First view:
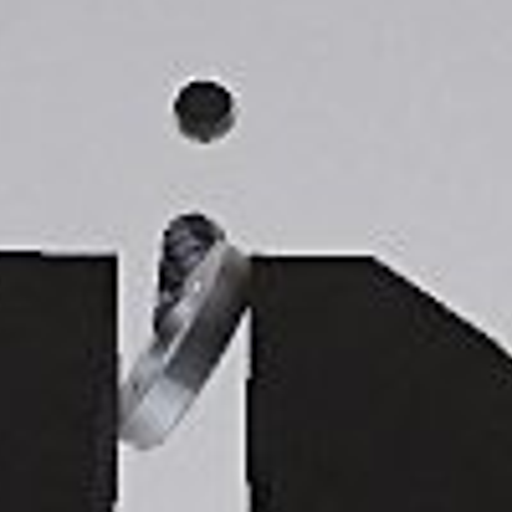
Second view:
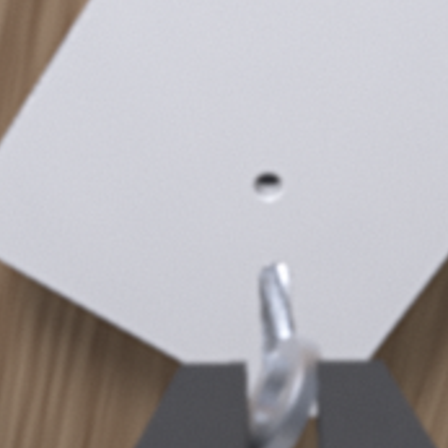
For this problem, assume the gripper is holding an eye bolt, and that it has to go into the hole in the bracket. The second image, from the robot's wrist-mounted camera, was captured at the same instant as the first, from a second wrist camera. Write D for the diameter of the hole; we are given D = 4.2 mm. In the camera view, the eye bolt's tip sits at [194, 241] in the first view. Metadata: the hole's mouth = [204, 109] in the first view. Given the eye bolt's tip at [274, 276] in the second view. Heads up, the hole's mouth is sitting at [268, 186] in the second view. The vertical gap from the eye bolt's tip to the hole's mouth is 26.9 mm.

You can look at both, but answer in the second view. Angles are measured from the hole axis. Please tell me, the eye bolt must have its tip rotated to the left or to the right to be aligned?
To the right.
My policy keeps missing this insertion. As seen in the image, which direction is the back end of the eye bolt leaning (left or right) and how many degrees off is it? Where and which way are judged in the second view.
Right, 2 degrees
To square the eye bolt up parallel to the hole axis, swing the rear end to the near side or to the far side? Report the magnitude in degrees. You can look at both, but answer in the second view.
0 degrees
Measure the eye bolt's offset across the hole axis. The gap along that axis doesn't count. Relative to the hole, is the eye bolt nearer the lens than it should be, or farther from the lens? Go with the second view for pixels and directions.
Nearer
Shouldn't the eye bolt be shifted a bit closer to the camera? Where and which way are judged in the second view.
No
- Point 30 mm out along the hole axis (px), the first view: [206, 223]
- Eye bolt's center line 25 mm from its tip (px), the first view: [182, 367]
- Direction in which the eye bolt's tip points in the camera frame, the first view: [-0.02, -0.36, 0.93]
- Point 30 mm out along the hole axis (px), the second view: [269, 305]
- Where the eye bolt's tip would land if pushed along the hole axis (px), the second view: [272, 173]
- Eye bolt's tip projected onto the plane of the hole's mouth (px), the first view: [193, 137]
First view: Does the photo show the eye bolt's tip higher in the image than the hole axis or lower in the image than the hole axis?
Lower
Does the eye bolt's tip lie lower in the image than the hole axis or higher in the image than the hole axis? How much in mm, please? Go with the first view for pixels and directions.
Lower, 2.1 mm
